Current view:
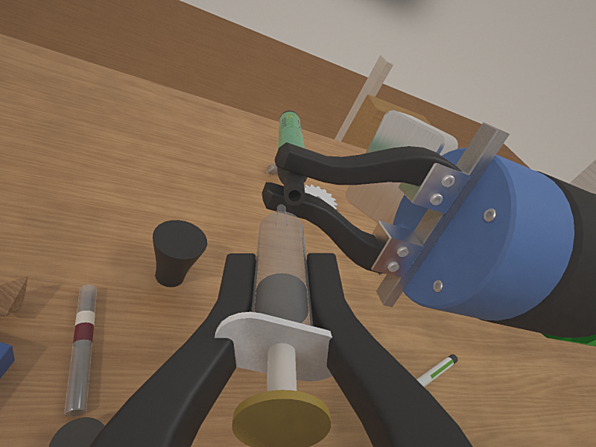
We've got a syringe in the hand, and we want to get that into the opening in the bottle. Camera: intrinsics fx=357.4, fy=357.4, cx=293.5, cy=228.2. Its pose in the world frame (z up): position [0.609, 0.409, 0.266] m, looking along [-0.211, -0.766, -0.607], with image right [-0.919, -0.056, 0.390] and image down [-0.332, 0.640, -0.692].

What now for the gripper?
Tilt the syringe's rear end 4 degrees towards the camera, pivoting on its tip. Move the syringe 4.6 mm right and 4.2 mm towards the camera. Then slide it straight in.
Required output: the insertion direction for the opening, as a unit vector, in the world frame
[0.00, -0.98, -0.21]
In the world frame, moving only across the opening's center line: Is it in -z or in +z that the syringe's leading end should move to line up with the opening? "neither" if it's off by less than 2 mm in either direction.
+z
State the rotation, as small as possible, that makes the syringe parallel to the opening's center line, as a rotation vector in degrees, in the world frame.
[4, 0, -2]
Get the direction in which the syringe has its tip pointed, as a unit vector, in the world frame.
[0.03, -0.99, -0.14]
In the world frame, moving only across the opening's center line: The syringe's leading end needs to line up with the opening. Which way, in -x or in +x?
-x
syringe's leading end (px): (281, 208)
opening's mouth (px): (294, 195)
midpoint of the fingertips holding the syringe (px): (281, 263)
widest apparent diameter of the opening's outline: 12 px
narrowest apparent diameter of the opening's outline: 11 px
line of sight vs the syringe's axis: 30 degrees
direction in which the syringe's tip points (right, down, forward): [-0.03, -0.54, 0.84]
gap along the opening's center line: 0.5 mm
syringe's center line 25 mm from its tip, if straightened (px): (280, 247)
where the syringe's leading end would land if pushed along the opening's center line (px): (281, 207)
